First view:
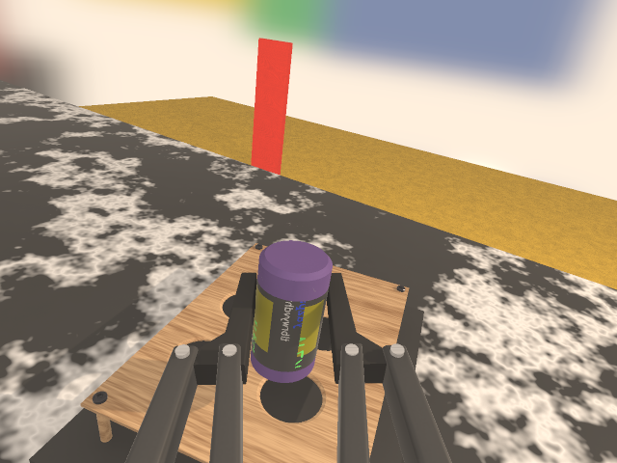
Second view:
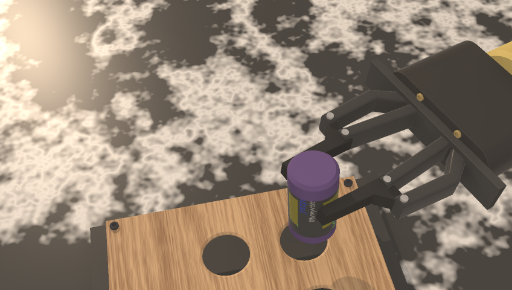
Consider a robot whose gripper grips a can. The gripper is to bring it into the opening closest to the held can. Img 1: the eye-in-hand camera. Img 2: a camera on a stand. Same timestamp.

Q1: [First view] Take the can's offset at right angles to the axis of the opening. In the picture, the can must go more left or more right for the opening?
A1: More right

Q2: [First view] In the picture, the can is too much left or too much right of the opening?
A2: Too much left

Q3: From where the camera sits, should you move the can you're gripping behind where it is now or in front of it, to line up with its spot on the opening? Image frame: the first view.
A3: Behind
